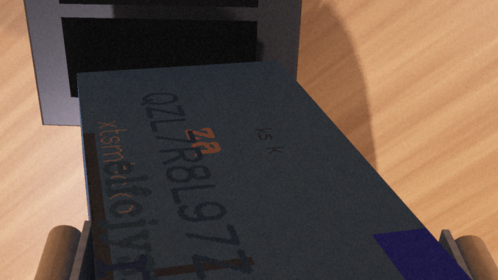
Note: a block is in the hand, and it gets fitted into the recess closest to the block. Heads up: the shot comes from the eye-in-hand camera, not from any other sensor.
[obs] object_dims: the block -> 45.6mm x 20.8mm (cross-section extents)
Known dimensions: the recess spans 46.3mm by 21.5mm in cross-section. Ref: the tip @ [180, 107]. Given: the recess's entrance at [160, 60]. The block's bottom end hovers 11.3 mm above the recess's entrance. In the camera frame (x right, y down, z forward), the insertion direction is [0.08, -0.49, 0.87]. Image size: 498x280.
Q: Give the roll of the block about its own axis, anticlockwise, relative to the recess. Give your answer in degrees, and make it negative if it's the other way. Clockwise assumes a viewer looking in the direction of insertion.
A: -2

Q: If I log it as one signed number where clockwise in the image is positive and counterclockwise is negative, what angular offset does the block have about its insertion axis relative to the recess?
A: 2°

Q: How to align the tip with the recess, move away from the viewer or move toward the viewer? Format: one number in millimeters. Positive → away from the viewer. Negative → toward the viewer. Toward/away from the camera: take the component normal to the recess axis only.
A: -4.5

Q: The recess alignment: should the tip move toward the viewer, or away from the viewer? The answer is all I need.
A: Toward

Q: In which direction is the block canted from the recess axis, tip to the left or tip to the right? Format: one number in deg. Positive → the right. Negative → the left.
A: -15

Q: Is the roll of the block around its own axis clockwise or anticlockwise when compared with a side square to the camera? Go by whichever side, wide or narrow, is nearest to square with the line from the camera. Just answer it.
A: Clockwise

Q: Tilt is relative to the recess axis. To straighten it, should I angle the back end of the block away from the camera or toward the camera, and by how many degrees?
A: Away from the camera, 8 degrees

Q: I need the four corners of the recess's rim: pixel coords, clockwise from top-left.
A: [60, 17], [257, 21], [254, 102], [70, 97]

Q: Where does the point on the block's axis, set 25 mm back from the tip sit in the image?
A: [202, 160]

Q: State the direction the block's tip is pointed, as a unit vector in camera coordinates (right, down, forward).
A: [-0.21, -0.42, 0.88]

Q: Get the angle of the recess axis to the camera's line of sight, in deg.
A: 26

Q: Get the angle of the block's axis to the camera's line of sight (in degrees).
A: 27

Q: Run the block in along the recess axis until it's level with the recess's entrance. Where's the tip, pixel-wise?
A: [185, 84]
